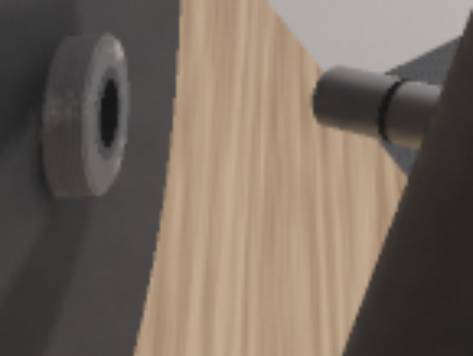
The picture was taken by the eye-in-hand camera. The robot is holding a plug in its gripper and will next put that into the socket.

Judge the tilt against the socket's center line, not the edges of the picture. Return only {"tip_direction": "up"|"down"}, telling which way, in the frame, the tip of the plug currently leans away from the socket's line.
{"tip_direction": "up"}
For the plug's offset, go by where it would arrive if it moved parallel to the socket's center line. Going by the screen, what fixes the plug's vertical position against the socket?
Bring it lower
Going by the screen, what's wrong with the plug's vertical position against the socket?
It's high
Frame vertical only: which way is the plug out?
Toward the top
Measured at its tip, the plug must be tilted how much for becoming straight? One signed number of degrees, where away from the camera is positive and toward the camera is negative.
-31°
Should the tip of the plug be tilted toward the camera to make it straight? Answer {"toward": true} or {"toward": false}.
{"toward": true}
